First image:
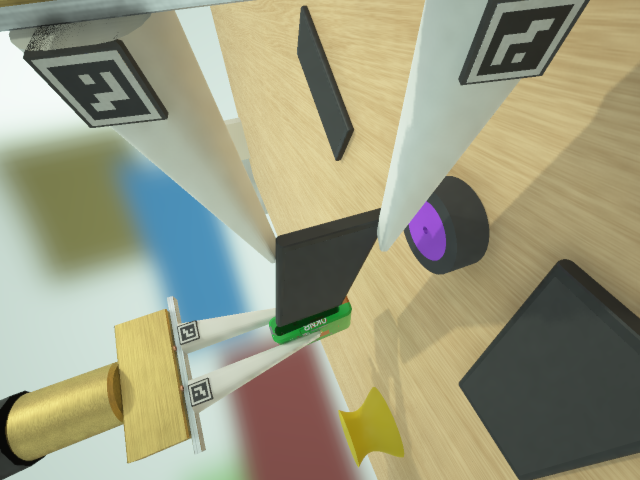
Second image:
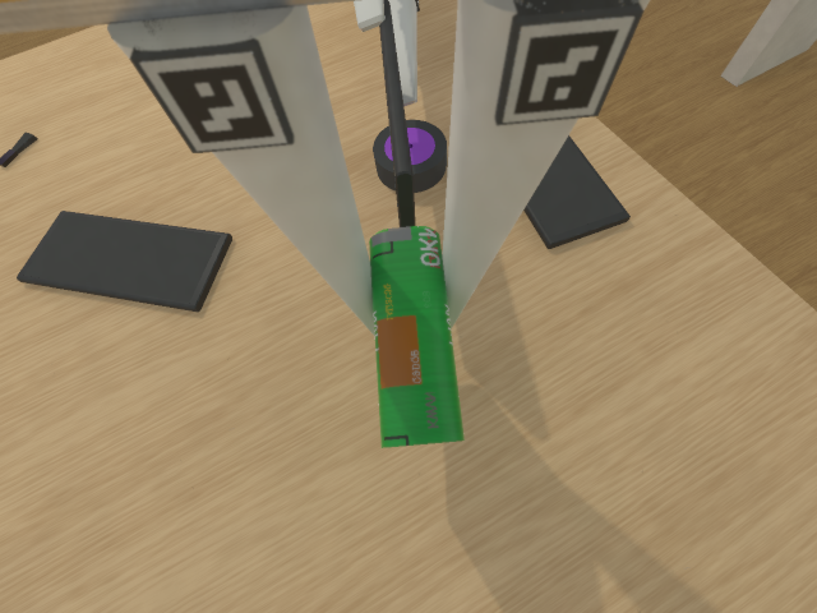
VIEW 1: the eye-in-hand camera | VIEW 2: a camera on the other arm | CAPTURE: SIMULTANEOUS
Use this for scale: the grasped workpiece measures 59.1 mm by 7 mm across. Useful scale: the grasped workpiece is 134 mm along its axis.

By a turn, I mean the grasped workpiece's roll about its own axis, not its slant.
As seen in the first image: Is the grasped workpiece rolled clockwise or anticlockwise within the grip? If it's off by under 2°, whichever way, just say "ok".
Anticlockwise
